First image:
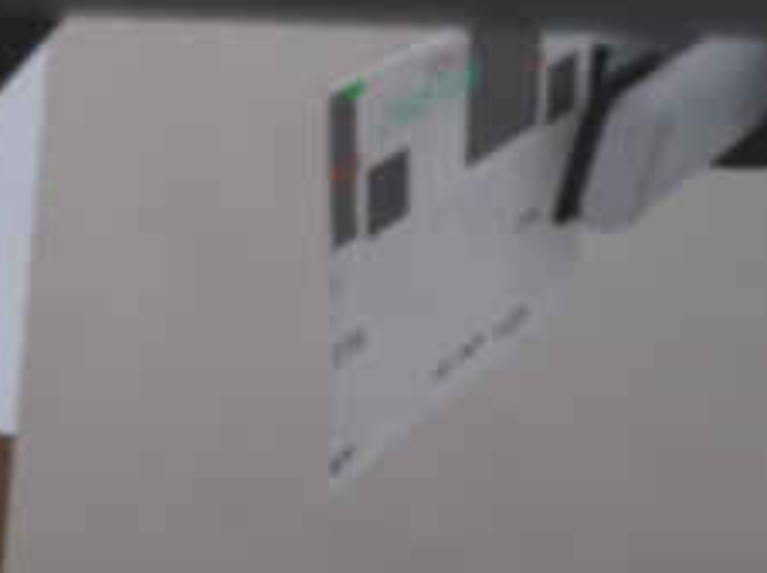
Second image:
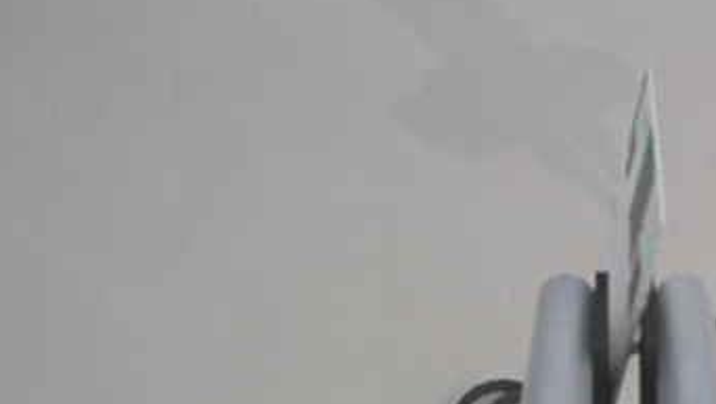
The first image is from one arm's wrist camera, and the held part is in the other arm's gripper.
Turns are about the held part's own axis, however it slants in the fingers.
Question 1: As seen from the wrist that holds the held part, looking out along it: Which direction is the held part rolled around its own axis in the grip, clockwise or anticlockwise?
clockwise
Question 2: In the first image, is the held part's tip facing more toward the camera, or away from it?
toward
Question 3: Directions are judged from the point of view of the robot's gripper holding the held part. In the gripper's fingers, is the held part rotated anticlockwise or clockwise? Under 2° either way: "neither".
clockwise
